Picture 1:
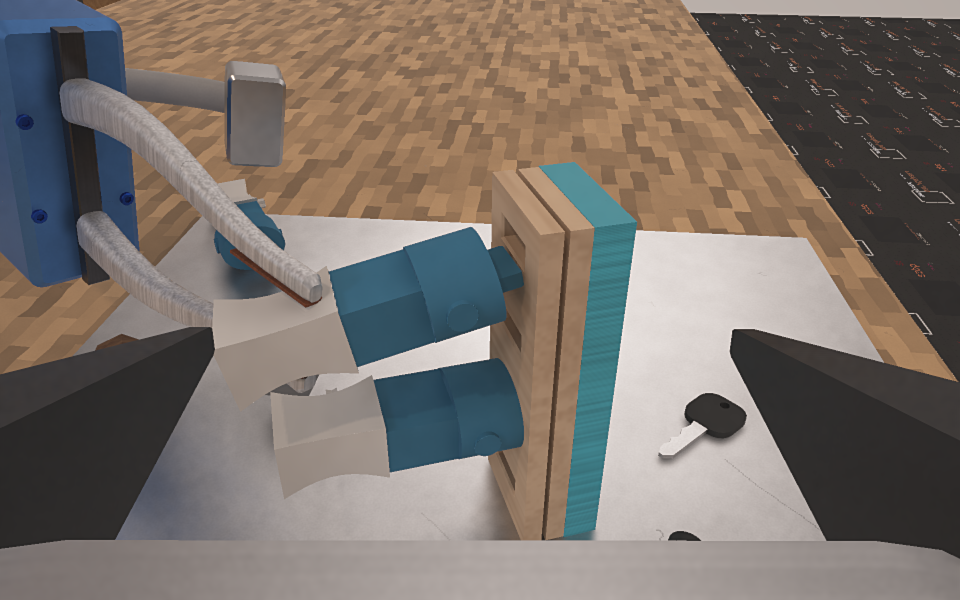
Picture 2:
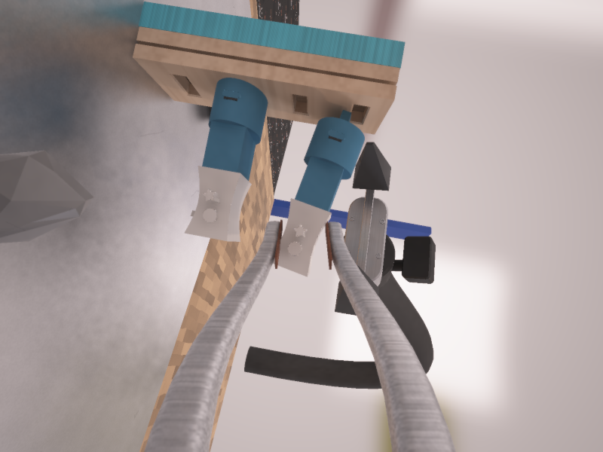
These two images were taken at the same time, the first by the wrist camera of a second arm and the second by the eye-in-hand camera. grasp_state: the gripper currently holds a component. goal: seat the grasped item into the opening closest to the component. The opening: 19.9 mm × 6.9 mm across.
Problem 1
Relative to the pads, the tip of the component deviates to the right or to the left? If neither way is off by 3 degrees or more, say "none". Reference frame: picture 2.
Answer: Right

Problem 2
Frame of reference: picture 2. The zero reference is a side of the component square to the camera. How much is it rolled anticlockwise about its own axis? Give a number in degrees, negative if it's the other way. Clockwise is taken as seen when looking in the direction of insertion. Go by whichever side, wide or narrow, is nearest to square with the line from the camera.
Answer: 4.9

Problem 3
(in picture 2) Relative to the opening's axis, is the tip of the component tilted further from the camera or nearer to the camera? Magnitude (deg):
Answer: Nearer, 0.3 degrees

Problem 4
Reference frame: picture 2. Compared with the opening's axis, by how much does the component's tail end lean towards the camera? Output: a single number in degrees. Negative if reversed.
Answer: -0.3

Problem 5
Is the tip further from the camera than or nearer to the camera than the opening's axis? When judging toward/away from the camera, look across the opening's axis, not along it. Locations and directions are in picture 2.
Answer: Further

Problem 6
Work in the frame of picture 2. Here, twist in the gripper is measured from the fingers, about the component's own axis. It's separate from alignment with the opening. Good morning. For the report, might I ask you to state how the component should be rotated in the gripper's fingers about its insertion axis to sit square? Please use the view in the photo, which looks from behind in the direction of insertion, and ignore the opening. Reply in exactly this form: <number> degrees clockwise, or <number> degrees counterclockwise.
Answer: 4.5 degrees clockwise

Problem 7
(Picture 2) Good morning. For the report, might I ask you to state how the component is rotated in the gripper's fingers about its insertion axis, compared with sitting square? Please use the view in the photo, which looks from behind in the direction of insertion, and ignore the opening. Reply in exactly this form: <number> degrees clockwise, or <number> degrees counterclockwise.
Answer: 4.5 degrees counterclockwise

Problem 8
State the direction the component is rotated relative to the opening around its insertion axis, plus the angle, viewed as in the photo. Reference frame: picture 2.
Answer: counterclockwise, 2.8°

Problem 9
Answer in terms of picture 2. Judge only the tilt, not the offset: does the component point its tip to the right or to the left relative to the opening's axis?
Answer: Right

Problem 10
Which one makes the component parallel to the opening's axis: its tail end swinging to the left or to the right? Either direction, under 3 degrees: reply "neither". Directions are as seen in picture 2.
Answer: Right

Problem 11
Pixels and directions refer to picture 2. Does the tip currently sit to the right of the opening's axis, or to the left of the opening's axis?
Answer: Left

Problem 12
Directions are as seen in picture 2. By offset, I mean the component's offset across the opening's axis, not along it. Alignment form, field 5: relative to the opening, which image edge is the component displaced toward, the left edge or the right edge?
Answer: Left edge
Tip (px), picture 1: (513, 264)
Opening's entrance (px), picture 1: (512, 241)
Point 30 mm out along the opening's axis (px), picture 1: (407, 255)
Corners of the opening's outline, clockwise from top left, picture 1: (502, 215), (524, 247), (523, 269), (501, 236)
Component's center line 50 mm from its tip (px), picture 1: (339, 318)
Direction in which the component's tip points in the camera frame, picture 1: [0.94, -0.30, 0.15]
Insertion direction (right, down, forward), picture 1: [0.96, -0.14, 0.23]
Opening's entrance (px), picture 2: (358, 115)
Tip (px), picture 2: (346, 118)
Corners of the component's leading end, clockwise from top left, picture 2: (343, 109), (351, 112), (349, 125), (341, 123)
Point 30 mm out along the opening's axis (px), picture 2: (347, 174)
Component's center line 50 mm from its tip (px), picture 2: (311, 210)
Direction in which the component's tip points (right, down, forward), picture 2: [0.35, -0.94, 0.03]
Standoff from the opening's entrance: 0.9 mm
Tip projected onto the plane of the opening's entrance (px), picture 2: (346, 116)
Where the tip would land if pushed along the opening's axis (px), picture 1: (516, 264)
